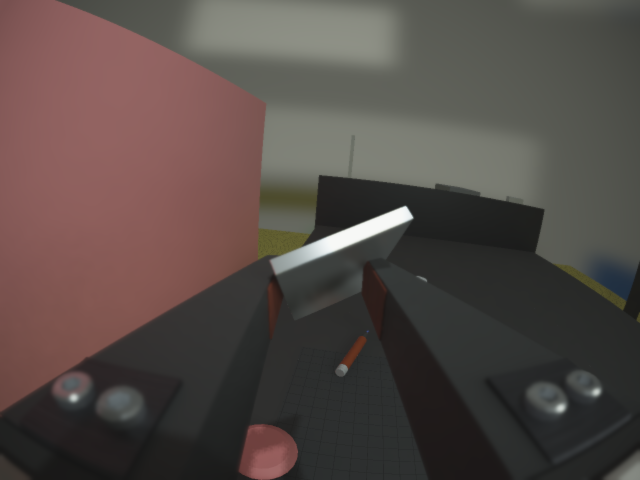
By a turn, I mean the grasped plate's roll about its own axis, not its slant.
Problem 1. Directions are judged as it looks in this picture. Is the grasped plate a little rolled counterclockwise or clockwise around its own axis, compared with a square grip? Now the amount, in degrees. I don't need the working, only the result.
counterclockwise, 25°
